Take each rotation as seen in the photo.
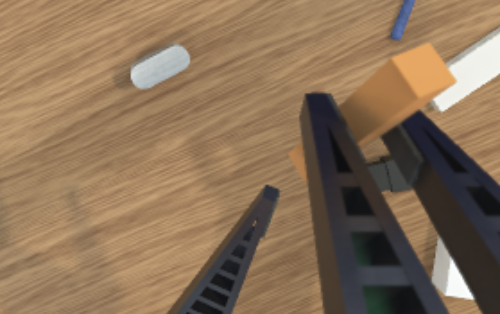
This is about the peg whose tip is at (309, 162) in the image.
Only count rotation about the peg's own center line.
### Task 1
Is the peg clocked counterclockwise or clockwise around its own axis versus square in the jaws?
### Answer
counterclockwise
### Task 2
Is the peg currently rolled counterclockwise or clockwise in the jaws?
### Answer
counterclockwise
